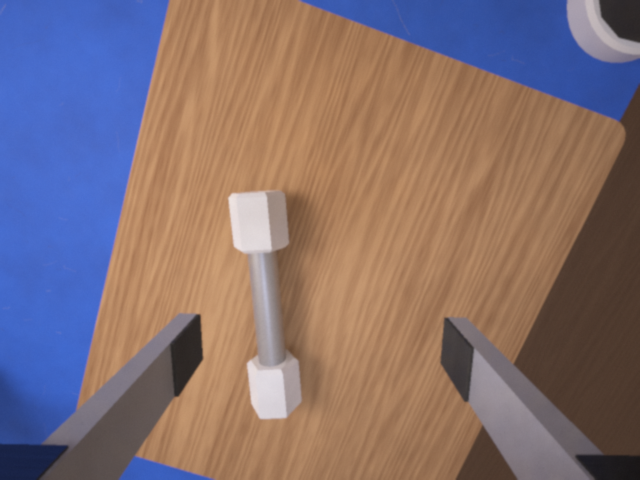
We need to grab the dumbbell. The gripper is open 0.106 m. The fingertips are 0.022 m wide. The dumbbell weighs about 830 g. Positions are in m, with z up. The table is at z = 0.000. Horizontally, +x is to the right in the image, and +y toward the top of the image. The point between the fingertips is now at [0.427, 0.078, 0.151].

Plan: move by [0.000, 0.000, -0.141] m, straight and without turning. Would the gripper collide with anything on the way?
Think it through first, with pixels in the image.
Path of the gripper's tip: [321, 338] to [322, 259]
Height above the table: 0.151 m to 0.010 m
After 0.114 m, a finger hits the dumbbell at [245, 253].
Answer: Yes.
